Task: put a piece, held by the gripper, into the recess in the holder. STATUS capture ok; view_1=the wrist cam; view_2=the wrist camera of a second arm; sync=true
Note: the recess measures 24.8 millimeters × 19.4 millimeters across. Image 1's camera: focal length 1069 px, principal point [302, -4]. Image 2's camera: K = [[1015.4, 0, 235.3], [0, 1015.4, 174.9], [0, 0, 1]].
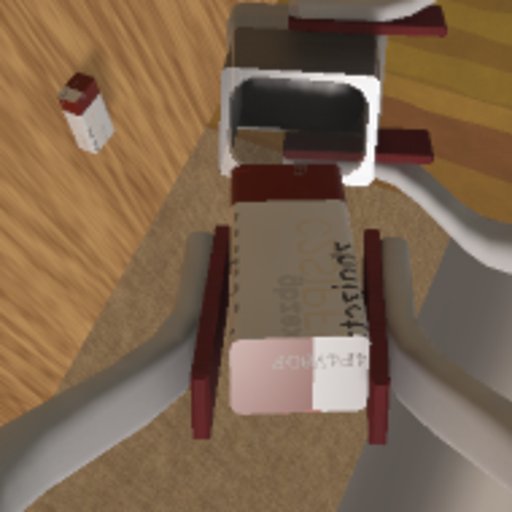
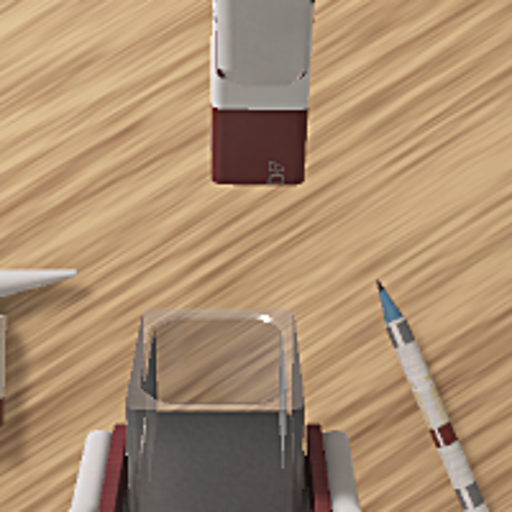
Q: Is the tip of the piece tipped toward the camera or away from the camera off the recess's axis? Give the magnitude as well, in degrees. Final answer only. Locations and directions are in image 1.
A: away, 2°

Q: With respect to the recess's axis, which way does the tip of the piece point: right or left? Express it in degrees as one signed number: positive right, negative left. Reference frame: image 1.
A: -7

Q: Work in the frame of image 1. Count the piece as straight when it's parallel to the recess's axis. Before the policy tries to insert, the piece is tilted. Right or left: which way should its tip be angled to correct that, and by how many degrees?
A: Right, 7 degrees

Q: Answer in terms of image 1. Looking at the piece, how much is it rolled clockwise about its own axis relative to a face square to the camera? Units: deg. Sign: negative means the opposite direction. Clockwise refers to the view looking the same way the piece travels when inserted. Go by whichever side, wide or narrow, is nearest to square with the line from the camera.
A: 4

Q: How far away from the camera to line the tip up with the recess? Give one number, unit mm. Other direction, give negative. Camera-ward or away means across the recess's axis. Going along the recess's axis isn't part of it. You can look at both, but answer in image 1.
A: 5.3

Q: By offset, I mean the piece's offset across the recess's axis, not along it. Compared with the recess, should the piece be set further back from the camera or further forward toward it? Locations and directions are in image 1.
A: Further back

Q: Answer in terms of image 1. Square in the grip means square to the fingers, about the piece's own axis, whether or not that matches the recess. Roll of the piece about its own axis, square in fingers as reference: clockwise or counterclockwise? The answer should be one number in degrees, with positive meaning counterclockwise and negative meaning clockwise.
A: 0
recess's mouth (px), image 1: [298, 128]
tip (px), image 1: [285, 196]
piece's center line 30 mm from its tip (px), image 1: [295, 322]
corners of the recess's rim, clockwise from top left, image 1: [232, 77], [368, 86], [361, 176], [230, 167]
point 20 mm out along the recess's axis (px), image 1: [290, 189]
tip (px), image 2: [255, 156]
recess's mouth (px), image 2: [216, 354]
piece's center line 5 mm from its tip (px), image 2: [256, 122]
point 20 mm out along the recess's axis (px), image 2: [215, 224]
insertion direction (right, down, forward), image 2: [0.00, 0.95, 0.33]
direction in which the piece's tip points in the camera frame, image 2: [-0.02, 0.90, 0.44]
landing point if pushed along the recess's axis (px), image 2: [253, 353]
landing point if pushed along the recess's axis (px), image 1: [297, 102]

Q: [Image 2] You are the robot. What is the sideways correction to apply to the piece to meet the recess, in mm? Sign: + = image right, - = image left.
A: -5.3 mm

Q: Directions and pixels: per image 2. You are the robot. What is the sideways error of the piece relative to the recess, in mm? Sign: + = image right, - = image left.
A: +5.3 mm

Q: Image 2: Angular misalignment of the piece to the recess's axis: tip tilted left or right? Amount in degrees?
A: left, 1°

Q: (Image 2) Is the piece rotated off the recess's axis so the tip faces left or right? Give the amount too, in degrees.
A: left, 1°
